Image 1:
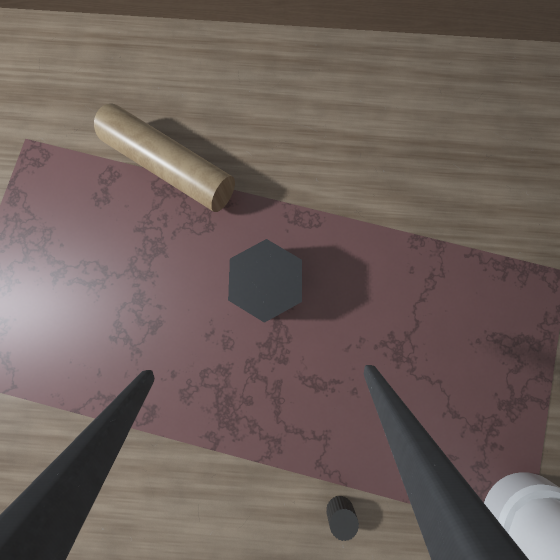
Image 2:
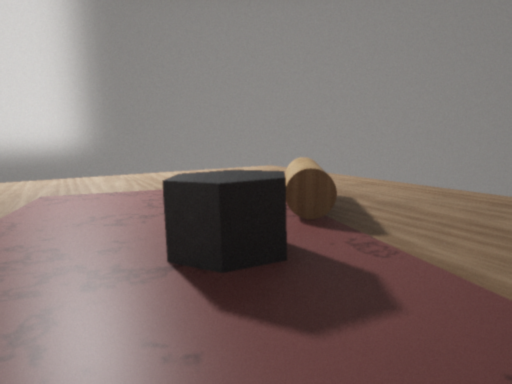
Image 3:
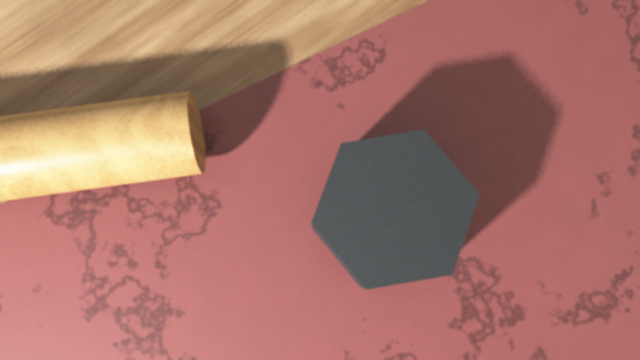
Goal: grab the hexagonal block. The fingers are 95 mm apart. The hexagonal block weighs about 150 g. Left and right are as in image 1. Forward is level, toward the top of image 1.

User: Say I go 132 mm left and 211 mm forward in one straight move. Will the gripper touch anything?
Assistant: No.
